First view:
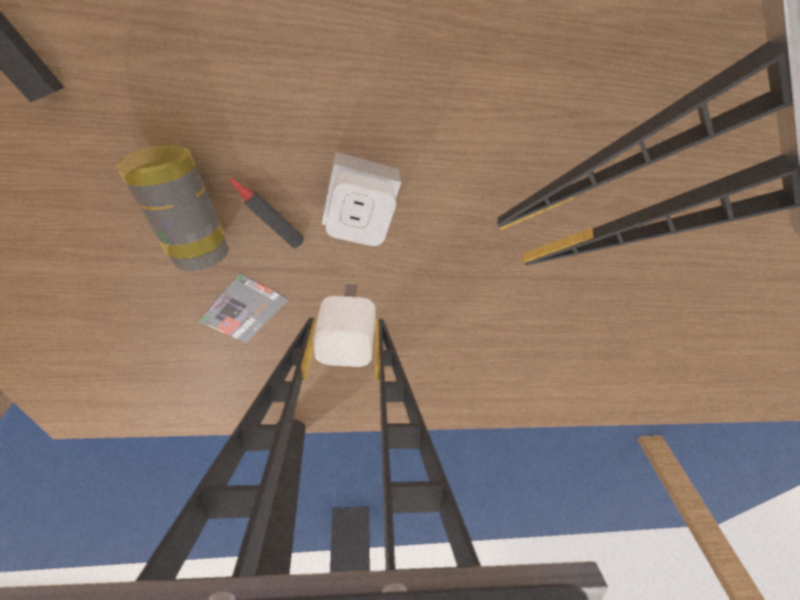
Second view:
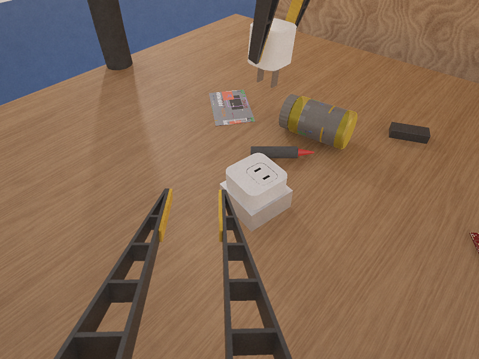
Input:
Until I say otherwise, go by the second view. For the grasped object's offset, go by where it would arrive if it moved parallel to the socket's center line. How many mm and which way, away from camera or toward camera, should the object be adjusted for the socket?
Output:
2.6 mm toward the camera.
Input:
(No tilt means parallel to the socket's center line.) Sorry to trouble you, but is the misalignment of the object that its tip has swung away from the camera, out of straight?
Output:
No
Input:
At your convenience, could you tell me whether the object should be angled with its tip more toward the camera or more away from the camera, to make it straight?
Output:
Away
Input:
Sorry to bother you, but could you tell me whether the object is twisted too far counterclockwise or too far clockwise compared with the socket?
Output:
Counterclockwise
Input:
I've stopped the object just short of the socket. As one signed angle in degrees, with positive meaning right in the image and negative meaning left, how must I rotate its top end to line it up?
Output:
-4°
